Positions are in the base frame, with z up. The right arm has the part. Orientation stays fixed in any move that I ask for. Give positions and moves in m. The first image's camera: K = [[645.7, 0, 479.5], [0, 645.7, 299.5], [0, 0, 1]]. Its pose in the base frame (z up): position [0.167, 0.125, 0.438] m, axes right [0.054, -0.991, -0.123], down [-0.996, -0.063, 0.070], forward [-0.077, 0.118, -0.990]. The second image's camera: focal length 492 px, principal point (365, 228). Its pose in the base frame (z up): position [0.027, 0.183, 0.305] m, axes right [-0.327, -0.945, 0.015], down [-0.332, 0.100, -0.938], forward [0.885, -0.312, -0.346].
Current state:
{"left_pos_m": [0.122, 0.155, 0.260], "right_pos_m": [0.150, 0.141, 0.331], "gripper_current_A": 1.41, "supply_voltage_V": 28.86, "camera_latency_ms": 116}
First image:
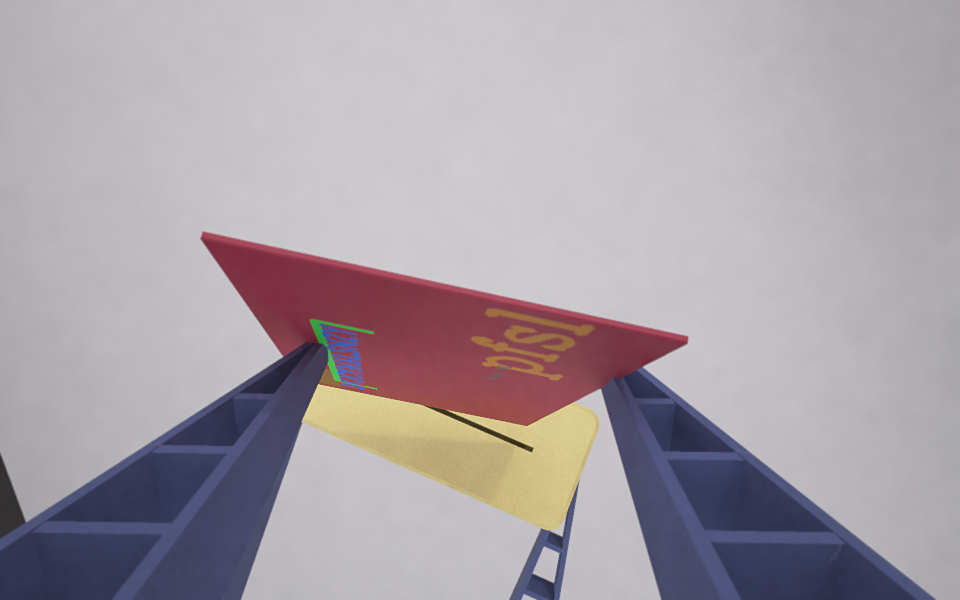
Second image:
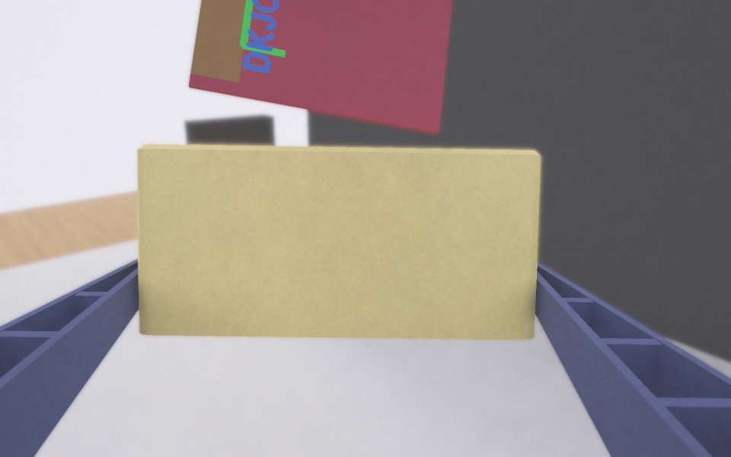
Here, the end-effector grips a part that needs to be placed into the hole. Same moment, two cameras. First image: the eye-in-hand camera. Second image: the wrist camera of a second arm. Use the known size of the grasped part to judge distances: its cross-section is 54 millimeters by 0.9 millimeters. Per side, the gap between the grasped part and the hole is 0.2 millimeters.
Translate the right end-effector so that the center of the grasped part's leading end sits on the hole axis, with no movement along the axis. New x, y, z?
[0.150, 0.138, 0.331]
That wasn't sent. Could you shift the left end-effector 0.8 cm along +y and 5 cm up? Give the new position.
[0.122, 0.163, 0.310]
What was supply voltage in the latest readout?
28.86 V
